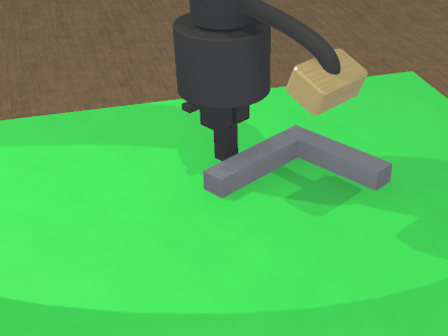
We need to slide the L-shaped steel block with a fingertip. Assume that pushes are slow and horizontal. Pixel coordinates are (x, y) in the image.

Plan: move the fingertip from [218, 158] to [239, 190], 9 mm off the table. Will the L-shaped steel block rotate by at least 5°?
Yes
